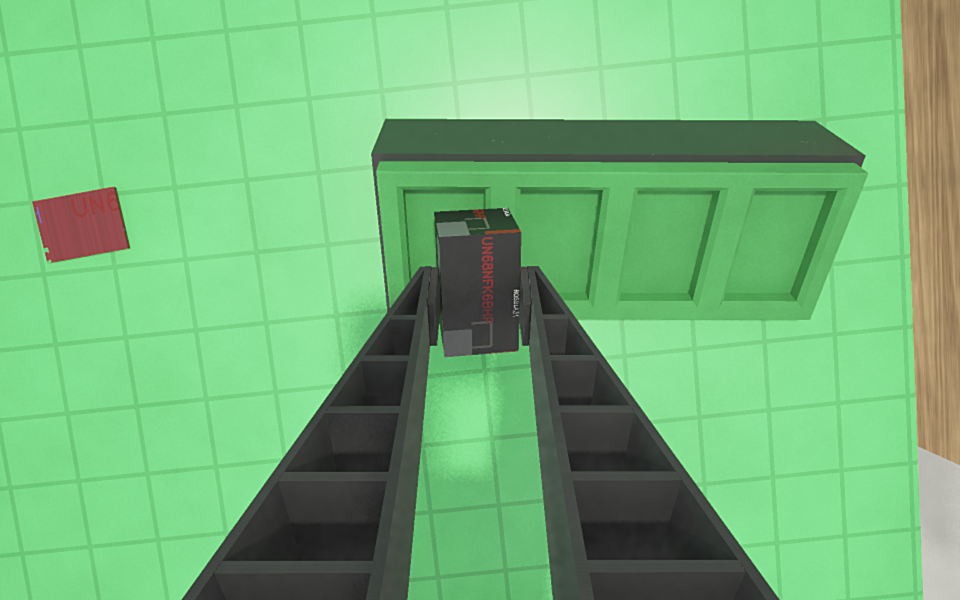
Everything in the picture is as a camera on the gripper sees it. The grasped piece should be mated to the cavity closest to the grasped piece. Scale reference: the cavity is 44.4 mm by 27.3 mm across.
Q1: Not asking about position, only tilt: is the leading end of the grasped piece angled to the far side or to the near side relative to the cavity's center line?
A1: Far side
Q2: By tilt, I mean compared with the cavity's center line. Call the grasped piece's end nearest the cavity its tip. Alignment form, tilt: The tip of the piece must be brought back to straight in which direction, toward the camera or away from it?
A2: The tip must be brought back 7.7° toward the camera.
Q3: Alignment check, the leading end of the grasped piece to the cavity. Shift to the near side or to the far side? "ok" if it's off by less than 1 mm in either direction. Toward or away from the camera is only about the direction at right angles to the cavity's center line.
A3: Near side
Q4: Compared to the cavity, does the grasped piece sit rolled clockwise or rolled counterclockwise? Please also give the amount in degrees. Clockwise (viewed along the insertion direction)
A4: Counterclockwise, 0.4°
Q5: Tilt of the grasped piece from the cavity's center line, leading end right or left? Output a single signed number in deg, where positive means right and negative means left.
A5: -7.0
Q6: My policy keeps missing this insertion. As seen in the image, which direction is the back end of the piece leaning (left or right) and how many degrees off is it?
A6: Right, 7.0 degrees
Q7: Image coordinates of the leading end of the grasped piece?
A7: (472, 267)
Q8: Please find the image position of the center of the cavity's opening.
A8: (445, 250)
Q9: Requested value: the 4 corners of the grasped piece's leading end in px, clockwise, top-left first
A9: (434, 211), (508, 207), (506, 317), (439, 322)
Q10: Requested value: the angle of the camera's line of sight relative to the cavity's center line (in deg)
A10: 30.0°
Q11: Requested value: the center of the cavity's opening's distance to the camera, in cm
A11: 20.8 cm
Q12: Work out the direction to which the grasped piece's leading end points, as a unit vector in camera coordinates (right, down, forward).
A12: [-0.13, -0.46, 0.88]
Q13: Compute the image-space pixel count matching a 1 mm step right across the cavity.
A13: 2.9
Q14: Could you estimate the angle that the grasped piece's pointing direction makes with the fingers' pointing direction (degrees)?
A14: 10.4°
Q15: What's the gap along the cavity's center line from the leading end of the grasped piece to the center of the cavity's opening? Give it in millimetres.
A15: 7.6 mm
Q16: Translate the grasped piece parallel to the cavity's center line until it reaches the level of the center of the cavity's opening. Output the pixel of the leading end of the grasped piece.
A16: (472, 256)
